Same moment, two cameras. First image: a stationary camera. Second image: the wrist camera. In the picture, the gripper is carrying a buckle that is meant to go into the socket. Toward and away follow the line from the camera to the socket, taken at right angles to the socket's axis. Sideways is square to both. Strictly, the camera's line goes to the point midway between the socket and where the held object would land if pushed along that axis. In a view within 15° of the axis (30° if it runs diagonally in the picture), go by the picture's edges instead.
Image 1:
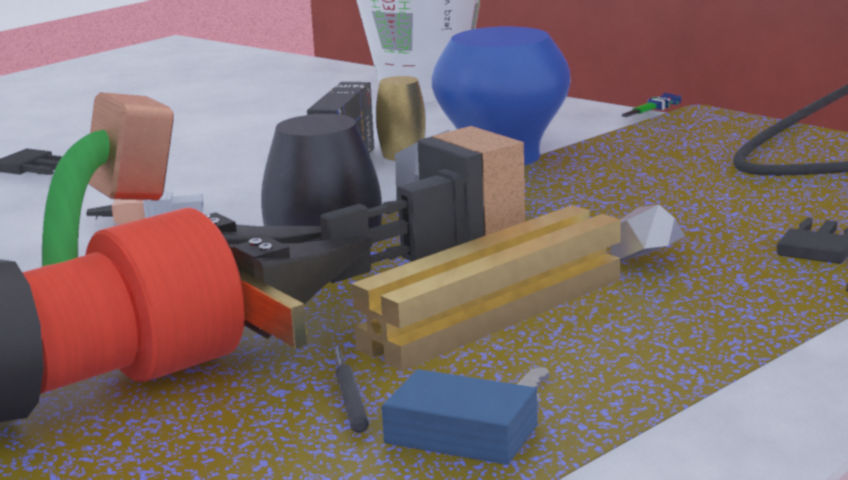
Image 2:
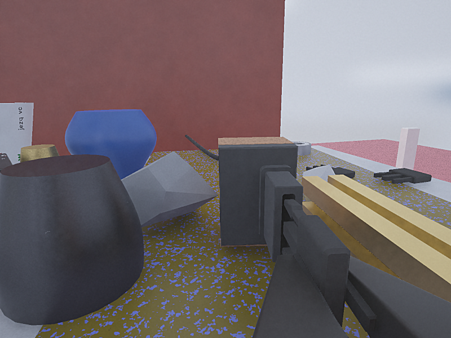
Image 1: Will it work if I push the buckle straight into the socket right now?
Yes. It's lined up and straight, so slide it straight in.
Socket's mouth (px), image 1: (406, 225)
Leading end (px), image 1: (405, 225)
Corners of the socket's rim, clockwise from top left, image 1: (401, 194), (407, 196), (410, 255), (404, 252)
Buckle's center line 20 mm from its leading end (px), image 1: (369, 236)
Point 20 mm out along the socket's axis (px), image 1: (369, 235)
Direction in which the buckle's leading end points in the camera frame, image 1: [0.79, -0.24, 0.56]
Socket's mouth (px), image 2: (287, 225)
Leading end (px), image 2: (288, 226)
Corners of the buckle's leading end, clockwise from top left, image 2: (284, 199), (294, 199), (291, 252), (281, 253)
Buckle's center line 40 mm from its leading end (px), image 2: (327, 293)
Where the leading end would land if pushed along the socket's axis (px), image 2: (287, 226)
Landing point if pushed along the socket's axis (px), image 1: (406, 225)
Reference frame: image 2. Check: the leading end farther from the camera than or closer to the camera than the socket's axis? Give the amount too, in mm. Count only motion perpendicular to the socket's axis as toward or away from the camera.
Farther, 0.3 mm
